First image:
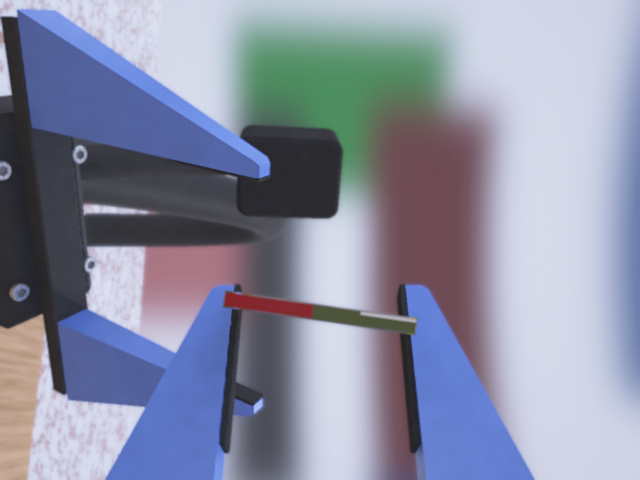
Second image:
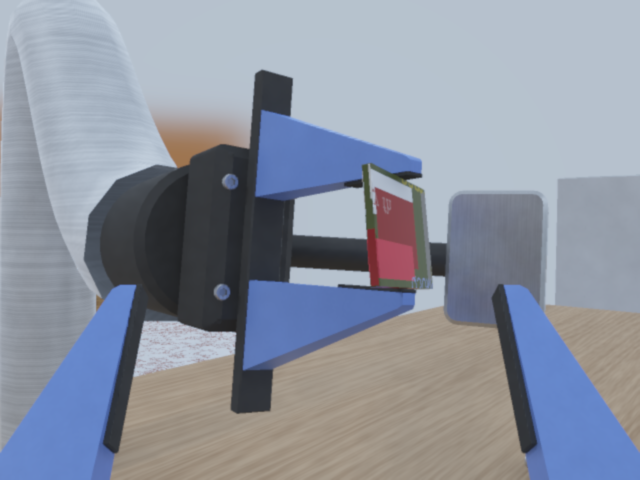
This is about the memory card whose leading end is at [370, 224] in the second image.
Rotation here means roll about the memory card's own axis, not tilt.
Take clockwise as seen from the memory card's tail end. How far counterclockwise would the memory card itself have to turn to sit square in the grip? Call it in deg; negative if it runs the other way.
8
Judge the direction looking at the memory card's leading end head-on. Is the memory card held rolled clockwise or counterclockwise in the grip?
Counterclockwise
